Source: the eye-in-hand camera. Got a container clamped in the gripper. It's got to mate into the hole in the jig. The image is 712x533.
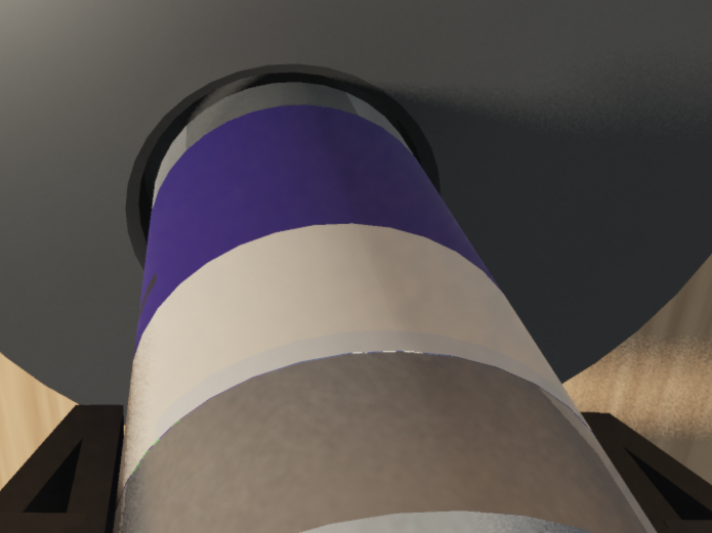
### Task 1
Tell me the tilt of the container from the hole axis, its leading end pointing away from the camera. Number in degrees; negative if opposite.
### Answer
0

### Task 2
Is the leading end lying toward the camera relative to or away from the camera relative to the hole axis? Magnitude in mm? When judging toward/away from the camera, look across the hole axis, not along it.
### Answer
2.5 mm toward

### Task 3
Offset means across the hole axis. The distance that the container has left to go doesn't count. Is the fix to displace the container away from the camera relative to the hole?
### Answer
Yes
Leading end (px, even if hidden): (283,200)
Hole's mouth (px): (282,213)
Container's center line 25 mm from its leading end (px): (305,294)
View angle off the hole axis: 31 degrees

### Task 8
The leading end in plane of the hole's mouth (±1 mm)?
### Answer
Yes
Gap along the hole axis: 0.2 mm
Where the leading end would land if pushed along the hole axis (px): (283,200)
